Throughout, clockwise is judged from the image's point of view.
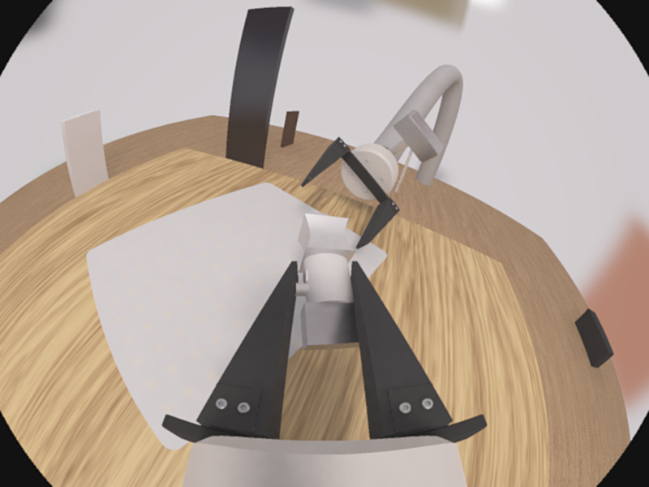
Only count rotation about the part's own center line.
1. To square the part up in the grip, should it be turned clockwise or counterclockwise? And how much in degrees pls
14.7 degrees counterclockwise

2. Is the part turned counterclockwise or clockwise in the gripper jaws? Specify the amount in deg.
14.7 degrees clockwise
